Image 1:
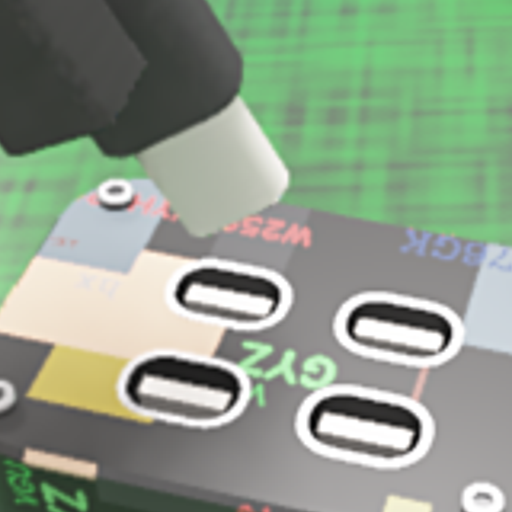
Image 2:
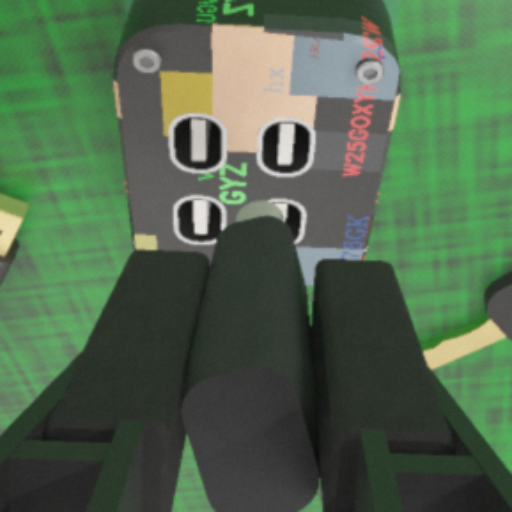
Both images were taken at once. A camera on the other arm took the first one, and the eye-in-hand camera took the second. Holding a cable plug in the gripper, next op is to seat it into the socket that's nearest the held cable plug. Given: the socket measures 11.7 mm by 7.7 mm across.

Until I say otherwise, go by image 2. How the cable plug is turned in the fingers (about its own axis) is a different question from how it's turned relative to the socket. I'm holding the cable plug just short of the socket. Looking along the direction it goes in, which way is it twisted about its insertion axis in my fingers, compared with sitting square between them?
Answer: Counterclockwise
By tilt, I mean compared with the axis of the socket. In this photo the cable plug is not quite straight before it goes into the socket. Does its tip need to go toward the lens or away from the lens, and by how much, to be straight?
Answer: Toward the lens, 29°
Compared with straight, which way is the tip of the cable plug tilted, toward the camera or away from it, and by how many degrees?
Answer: Away from the camera, 29°
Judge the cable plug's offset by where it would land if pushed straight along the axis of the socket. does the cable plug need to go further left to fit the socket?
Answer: no
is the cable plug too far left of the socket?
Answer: yes
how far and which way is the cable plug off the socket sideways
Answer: 3 mm left
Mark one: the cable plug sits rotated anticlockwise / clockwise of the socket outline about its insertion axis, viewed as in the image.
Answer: anticlockwise
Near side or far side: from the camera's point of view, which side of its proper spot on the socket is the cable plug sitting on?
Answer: Far side
